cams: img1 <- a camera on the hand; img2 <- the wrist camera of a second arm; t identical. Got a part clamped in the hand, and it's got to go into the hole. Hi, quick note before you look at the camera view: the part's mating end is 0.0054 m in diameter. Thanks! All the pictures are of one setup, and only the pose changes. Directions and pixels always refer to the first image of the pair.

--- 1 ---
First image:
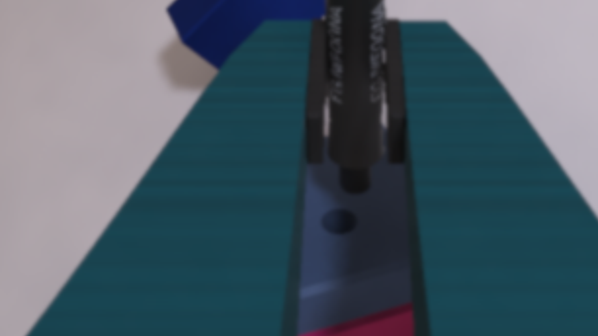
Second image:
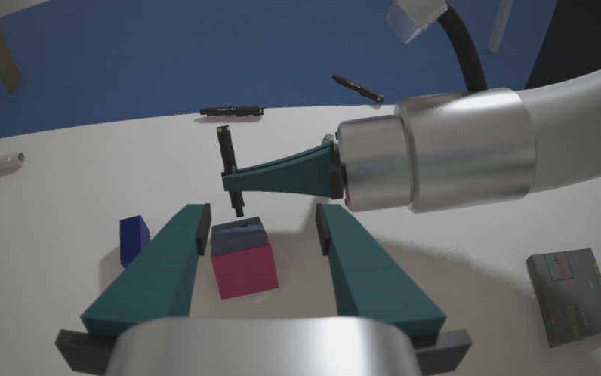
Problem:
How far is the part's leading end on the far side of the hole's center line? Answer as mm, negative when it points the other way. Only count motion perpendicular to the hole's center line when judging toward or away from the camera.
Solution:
2
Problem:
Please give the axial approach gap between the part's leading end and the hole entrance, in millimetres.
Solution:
6 mm

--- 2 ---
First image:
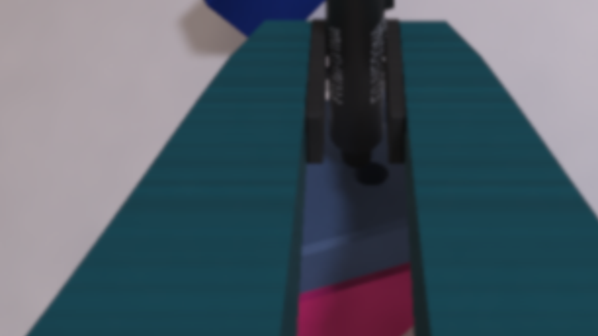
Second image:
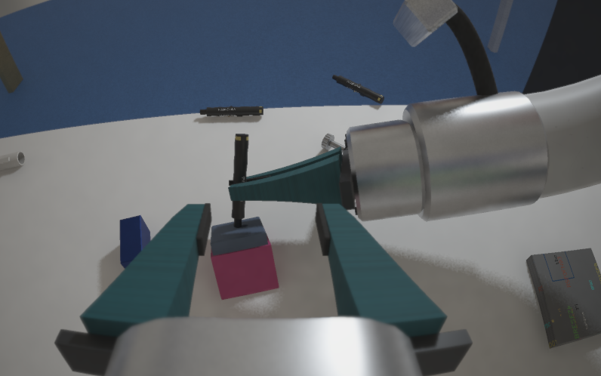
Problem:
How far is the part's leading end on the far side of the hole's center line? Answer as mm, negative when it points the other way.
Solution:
4
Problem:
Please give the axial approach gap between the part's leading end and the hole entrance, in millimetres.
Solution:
1 mm

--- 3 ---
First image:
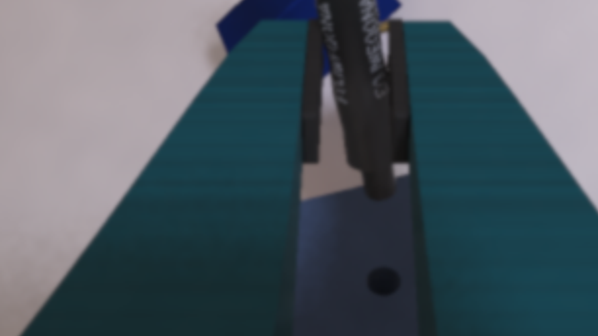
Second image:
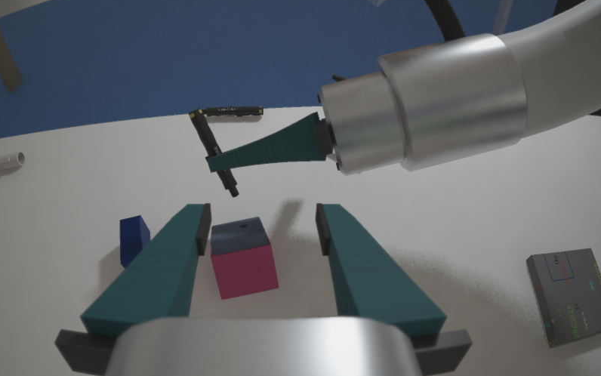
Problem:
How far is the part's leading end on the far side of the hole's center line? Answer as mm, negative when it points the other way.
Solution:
1
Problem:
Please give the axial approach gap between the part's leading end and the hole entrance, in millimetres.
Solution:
22 mm
